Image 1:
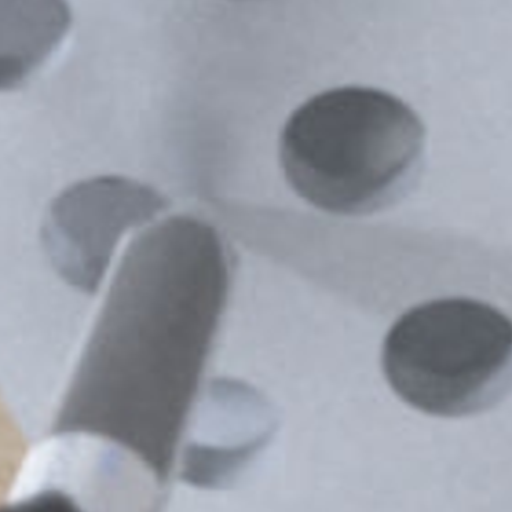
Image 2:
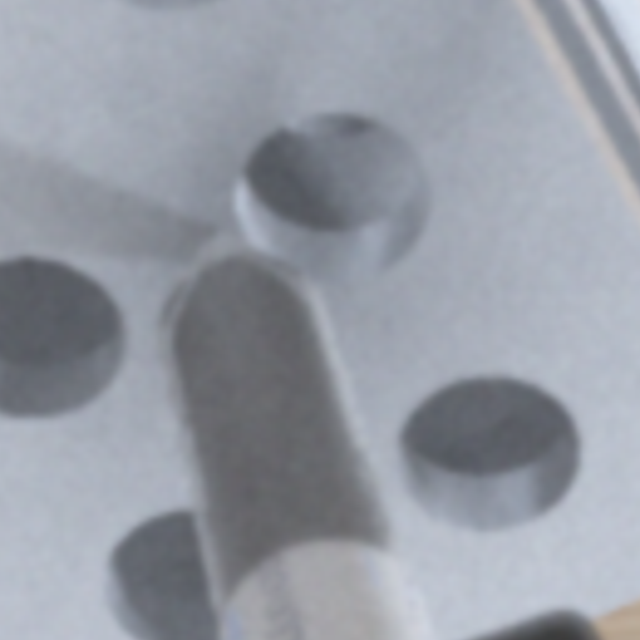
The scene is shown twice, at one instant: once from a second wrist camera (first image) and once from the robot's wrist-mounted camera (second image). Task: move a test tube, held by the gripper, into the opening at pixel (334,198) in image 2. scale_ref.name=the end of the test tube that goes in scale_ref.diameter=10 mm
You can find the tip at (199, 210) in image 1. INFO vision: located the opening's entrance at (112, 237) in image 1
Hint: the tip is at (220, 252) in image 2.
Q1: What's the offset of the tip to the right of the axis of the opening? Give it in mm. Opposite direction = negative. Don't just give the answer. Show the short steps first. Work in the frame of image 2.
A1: Tip at (220, 252), opening at (334, 198)
Gap along the axis ≈ 0.3 mm
Pushed straight in, it lands at (220, 249)
Its miss has a component of 112.7 px to the left
Scale that way ≈ 16.36 px/mm
Offset = 112.7 / 16.36 = 6.9 mm
Final answer: -6.9

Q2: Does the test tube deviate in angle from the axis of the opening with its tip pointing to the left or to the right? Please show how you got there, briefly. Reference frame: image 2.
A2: Tip at (220, 252)
30 mm back along its center line: (298, 540)
If it were straight, that would be at (206, 552)
The difference has a component of 91.9 px to the right
At about 19.19 px/mm, that's 91.9 / 19.19 = 4.8 mm
Its back end leans asin(4.8 / 30) = 9° that way, so its tip points to the left
Final answer: left

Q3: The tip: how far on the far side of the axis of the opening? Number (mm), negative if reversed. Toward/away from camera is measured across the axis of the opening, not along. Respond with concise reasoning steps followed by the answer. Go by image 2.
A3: Image 2: tip at (220, 252), opening at (334, 198)
Image 1: tip at (199, 210), opening at (112, 237)
Let g be the gap along the axis, d the offset away from image 2's camera, and s the offset to the right in image 2
s ≈ -6.9 mm
In image 2 it looks 3.1 mm out along the axis: 0.5 g + 0.86 d + 0.03 s = 3.1
In image 1 it looks -3.1 mm out along the axis: 0.53 g - 0.84 d + 0.04 s = -3.1
Solving: g = 0.4 mm, d = 3.6 mm
Final answer: 3.6
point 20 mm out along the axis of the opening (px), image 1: (94, 380)
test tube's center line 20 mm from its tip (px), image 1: (147, 349)
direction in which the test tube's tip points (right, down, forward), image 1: [0.29, -0.42, 0.86]
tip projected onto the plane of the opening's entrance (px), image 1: (199, 208)

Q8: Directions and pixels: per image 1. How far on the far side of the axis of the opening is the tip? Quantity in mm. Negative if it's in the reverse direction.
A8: -3.7

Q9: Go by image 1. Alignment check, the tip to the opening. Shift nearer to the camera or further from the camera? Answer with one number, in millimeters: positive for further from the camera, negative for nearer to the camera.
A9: 3.7
